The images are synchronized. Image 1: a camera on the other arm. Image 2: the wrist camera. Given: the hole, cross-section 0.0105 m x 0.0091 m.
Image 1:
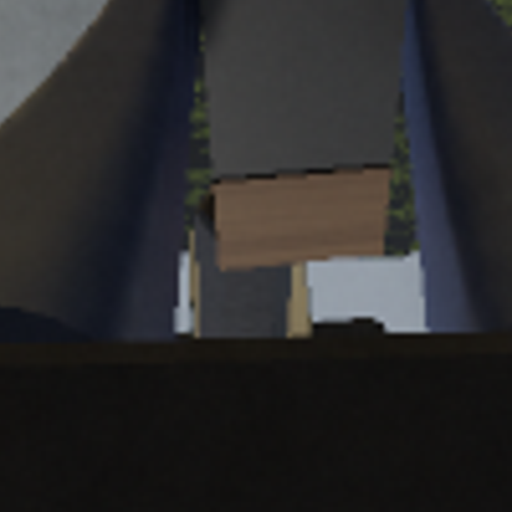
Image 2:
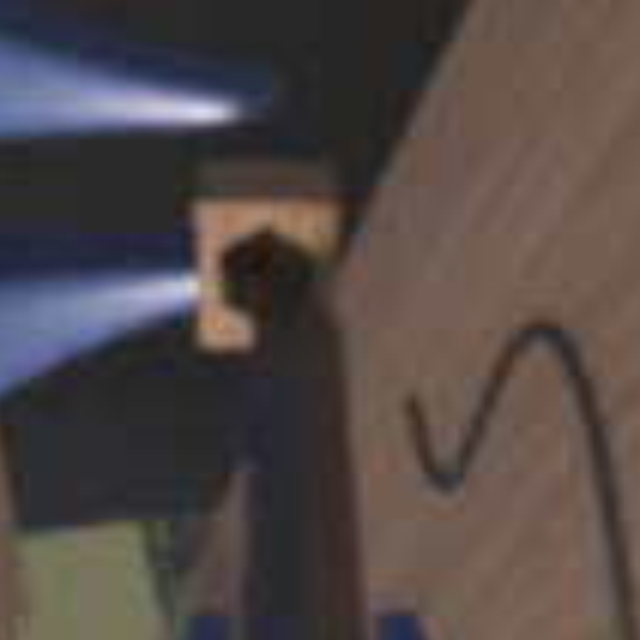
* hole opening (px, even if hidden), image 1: (294, 201)
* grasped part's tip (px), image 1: (246, 205)
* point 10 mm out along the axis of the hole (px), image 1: (294, 261)
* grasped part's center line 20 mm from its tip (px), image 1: (243, 315)
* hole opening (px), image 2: (266, 278)
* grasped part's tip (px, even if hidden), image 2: (295, 336)
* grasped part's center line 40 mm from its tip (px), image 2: (301, 575)
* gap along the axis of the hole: 4.0 mm
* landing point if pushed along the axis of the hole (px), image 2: (295, 320)
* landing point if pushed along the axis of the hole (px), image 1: (245, 180)

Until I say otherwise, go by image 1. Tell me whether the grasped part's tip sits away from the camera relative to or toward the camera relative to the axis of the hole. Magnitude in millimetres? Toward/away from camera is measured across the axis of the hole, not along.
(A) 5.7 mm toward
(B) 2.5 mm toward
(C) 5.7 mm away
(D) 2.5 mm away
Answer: D

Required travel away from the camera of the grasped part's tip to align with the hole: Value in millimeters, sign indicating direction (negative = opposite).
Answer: -2.5

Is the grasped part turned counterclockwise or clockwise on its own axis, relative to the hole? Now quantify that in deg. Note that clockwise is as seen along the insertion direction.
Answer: clockwise, 1.2°

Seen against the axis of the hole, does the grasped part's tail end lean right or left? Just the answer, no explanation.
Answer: left

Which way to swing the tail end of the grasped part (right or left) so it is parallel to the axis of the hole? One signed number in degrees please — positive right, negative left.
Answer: 2.2
